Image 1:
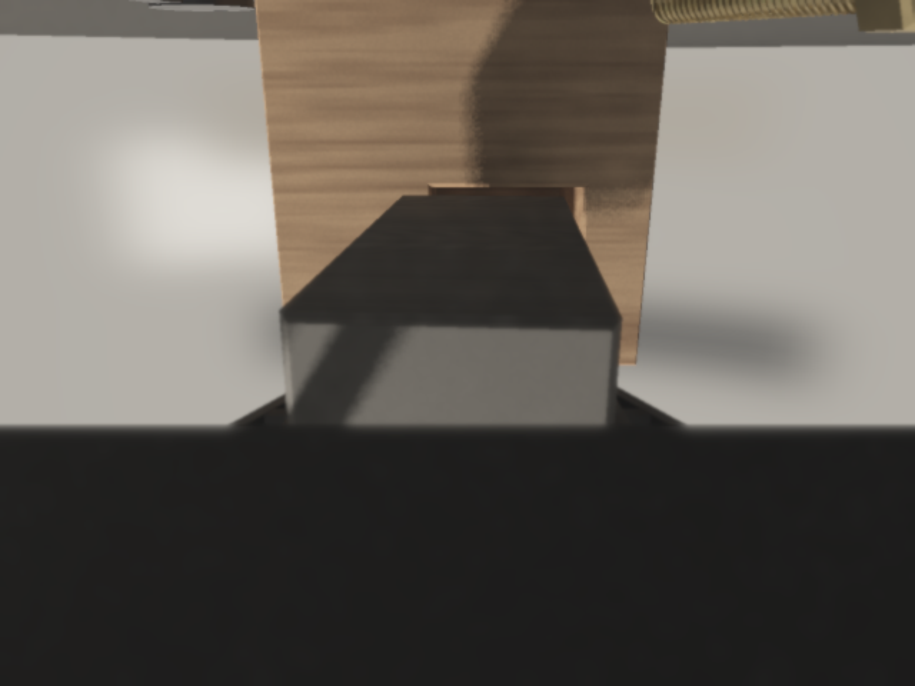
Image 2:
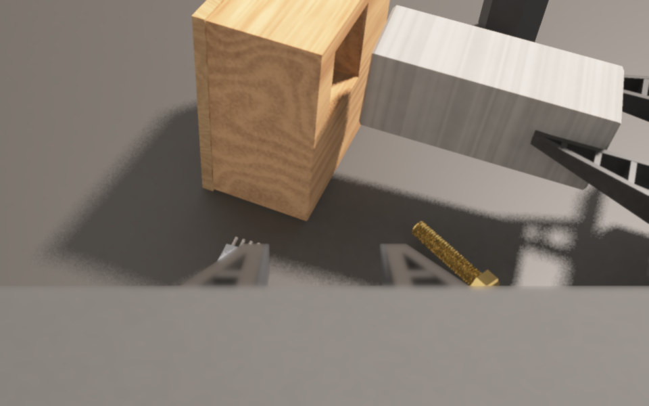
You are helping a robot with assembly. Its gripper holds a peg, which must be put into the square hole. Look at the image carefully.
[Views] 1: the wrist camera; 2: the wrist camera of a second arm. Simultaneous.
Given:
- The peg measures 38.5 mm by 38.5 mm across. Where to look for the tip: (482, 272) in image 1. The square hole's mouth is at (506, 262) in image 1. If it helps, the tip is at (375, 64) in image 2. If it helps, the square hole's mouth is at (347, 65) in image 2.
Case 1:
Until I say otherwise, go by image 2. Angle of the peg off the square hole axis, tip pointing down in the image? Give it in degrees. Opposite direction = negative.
1
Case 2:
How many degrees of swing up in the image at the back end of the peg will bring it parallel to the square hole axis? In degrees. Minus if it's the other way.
-1
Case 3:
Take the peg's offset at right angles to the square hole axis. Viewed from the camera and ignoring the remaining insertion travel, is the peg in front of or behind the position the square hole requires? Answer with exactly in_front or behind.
behind
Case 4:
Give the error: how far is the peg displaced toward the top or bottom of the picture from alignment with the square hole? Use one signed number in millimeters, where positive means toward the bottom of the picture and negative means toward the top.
-4.0 mm
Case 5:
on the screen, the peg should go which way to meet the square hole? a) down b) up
a
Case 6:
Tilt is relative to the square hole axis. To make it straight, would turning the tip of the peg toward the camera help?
No
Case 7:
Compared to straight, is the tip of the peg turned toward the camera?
Yes
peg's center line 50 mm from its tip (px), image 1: (471, 335)
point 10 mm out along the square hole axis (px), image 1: (509, 272)
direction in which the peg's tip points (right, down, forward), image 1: [0.07, -0.32, 0.94]
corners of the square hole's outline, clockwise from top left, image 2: (367, 5), (358, 76), (328, 125), (335, 52)
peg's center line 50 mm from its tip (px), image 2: (486, 95)
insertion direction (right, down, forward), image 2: [-0.93, -0.32, 0.20]
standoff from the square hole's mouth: 10.7 mm
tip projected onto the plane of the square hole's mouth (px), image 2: (353, 57)
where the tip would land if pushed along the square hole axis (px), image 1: (480, 261)
